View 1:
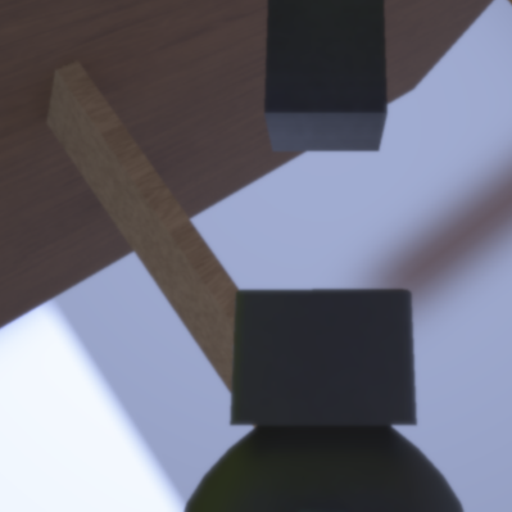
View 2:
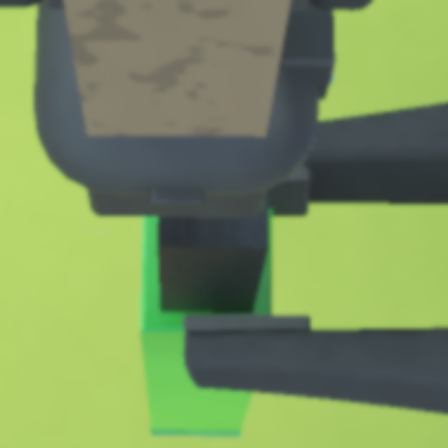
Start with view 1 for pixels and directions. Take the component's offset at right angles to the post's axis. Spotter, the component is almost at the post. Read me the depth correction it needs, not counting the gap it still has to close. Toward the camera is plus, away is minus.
+5 mm
